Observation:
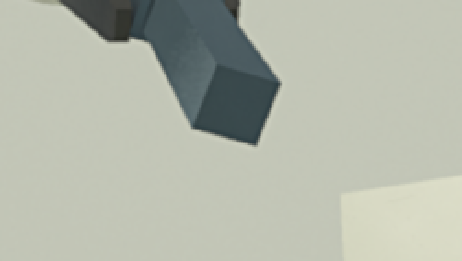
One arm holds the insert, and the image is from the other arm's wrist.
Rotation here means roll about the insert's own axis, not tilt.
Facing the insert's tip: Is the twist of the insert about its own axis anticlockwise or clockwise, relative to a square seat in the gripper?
Clockwise
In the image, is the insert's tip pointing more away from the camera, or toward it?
Toward
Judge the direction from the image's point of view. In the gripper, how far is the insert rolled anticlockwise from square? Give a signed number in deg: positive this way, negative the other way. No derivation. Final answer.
-17
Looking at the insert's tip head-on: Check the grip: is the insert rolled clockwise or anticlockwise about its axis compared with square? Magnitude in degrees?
17° clockwise
